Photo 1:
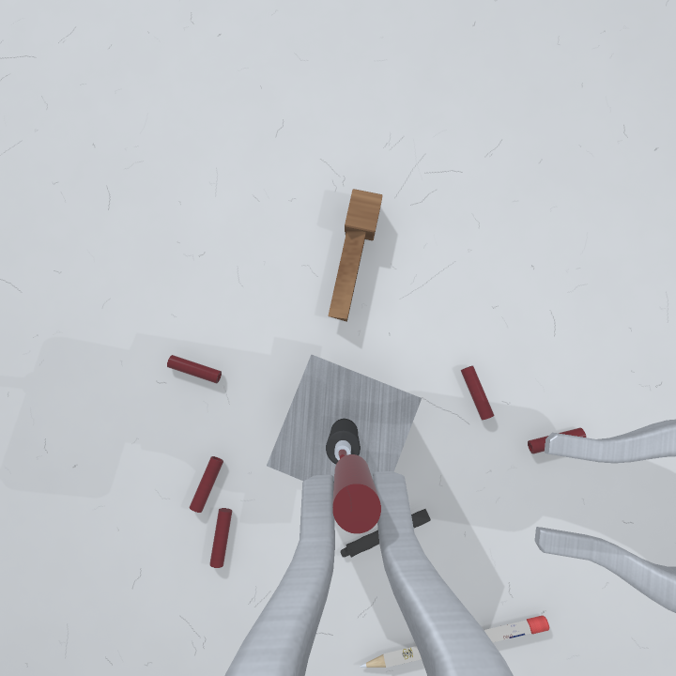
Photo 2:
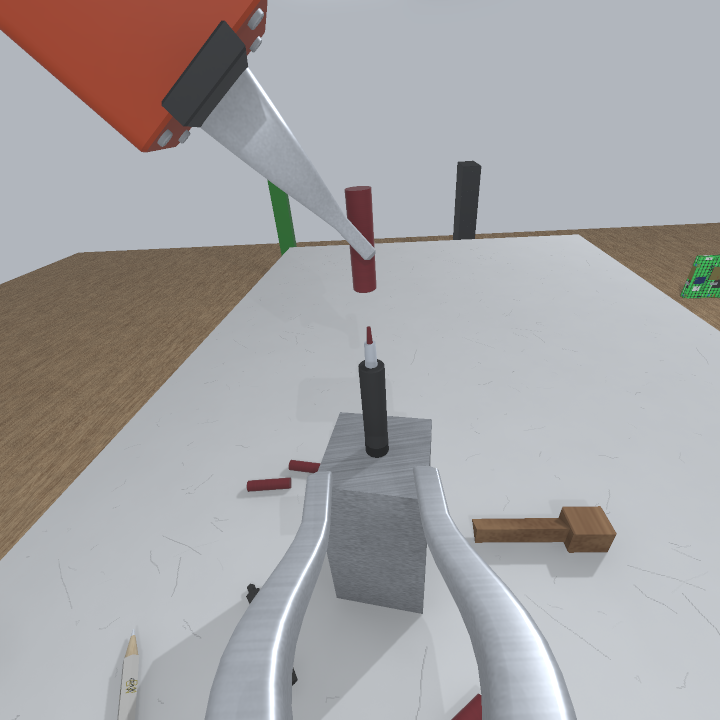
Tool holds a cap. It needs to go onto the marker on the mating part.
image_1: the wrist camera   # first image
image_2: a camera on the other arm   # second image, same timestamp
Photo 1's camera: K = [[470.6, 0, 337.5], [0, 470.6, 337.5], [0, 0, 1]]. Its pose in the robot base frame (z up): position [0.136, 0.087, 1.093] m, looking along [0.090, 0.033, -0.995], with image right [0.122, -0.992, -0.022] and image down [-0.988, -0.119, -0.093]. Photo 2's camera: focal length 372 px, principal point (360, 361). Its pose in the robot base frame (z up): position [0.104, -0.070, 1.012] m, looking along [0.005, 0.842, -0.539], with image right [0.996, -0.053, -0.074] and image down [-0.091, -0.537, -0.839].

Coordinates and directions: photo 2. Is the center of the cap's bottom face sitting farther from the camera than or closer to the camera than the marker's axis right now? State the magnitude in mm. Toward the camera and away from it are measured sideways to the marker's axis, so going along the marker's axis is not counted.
3.2 mm closer
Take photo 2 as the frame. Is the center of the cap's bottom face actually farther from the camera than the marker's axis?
No
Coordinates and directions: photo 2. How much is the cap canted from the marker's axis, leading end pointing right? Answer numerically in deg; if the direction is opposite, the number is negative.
0
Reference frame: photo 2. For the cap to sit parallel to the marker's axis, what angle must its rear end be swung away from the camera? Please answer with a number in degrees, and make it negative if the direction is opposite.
1
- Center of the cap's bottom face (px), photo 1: (351, 471)
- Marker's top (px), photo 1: (342, 457)
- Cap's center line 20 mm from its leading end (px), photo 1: (354, 487)
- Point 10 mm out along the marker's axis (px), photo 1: (341, 462)
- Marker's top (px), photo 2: (368, 327)
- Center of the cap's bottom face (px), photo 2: (364, 288)
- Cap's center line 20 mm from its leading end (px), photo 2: (361, 242)
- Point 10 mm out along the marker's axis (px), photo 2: (367, 307)
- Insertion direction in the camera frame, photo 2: [0.07, 0.84, 0.54]
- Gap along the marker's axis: 20.5 mm
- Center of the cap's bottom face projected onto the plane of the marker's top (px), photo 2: (367, 330)
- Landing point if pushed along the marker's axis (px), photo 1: (351, 460)
